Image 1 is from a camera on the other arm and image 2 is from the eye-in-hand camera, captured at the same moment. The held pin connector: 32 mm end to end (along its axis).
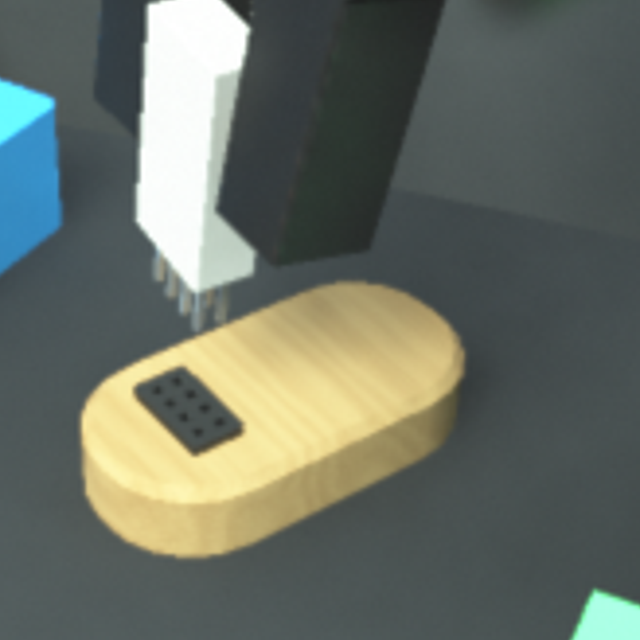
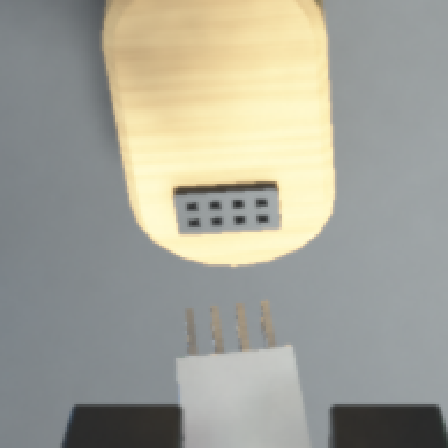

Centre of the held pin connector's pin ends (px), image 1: (189,299)
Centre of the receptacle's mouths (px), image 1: (188,404)
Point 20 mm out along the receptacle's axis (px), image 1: (188,247)
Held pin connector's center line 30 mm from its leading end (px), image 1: (211,45)
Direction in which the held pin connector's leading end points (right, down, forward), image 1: [-0.03, 0.62, 0.78]
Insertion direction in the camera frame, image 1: [0.03, 0.70, 0.72]
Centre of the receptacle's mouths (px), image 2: (227,213)
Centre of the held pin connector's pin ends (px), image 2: (227,315)
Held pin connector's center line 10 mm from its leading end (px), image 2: (238,400)
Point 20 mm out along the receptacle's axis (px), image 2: (226,368)
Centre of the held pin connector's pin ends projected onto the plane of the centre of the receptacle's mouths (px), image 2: (227,212)
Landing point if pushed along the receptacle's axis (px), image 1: (189,404)
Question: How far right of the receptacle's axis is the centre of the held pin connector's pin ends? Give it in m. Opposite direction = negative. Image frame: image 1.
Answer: 0.0001
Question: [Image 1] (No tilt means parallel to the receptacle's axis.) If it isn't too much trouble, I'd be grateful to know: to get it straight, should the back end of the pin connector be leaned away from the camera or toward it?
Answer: Away
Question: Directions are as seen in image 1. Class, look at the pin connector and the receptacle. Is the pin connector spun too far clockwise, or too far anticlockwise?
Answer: clockwise
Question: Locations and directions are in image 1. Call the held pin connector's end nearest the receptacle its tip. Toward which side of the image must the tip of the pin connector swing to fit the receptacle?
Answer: Right
